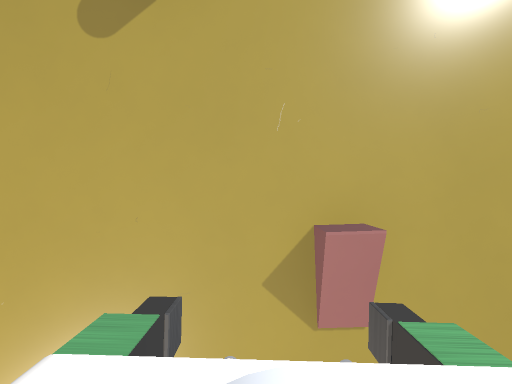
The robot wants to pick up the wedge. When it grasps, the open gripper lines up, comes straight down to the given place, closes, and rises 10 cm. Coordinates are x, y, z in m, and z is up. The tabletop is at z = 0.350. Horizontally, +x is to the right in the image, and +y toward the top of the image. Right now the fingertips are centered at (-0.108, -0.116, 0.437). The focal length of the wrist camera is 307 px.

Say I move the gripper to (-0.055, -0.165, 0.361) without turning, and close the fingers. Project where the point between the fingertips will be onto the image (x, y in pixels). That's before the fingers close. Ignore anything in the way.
(340, 345)

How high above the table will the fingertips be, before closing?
0.011 m

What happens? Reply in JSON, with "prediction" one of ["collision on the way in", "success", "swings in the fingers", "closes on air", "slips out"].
{"prediction": "closes on air"}
